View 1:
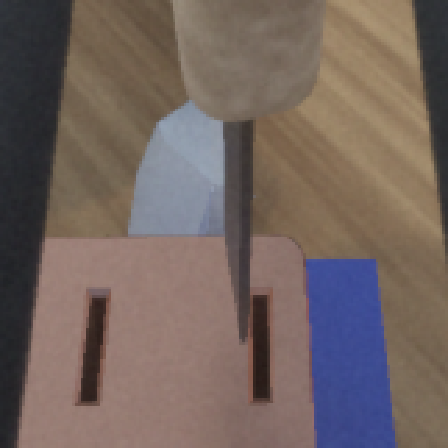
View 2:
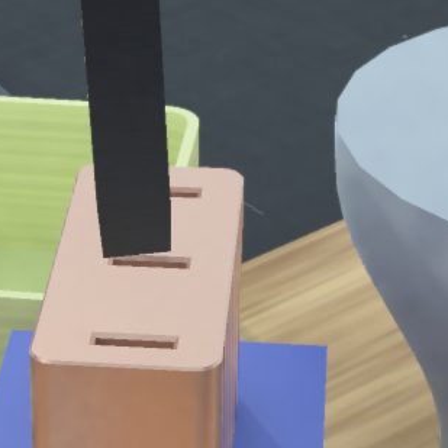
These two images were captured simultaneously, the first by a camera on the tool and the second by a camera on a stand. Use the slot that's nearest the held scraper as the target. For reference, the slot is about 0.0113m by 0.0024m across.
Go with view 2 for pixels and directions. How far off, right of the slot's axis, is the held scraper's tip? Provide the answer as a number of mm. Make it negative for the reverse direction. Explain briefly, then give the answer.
Tip at (137, 253), slot at (134, 340)
Gap along the axis ≈ 12.3 mm
Pushed straight in, it lands at (137, 328)
Its miss has a component of 3.1 px right
Scale that way ≈ 6.97 px/mm
Offset = 3.1 / 6.97 = 0.4 mm
So: 0.4

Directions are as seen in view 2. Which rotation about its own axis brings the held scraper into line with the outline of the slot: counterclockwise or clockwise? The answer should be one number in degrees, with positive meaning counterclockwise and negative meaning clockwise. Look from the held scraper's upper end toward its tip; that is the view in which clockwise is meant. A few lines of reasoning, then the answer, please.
Across its tip, its midline runs from (103, 257) to (170, 250)
Matched to the slot, that would run from (103, 253) to (170, 253)
So it's rolled about 11° counterclockwise
So: -11

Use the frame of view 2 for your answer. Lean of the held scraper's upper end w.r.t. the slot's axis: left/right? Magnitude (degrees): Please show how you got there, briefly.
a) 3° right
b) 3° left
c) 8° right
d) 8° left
Tip at (137, 253)
30 mm back along its center line: (123, 58)
If it were straight, that would be at (136, 57)
The difference has a component of 13.1 px left
At about 7.48 px/mm, that's 13.1 / 7.48 = 1.8 mm
Its upper end leans asin(1.8 / 30) = 3° that way, so its tip points right
So: b

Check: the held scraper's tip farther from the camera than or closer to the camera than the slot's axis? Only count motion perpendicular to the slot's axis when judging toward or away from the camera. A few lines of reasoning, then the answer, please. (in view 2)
View 2: tip at (137, 253), slot at (134, 340)
View 1: tip at (236, 297), slot at (261, 342)
Let g be the gap along the axis, d the offset away from view 2's camera, and s the offset to the right in view 2
s ≈ 0.4 mm
In view 2 it looks 12.2 mm out along the axis: 0.85 g + 0.52 d = 12.2
In view 1 it looks -3.4 mm across the axis (right is positive): -0.99 d - 0.14 s = -3.4
Solving: g = 12.3 mm, d = 3.4 mm
So: Farther
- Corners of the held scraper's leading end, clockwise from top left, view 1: (226, 254), (231, 253), (245, 343), (240, 344)
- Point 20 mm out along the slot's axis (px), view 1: (262, 268)
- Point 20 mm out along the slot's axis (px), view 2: (133, 216)
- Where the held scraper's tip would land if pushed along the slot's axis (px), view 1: (236, 342)
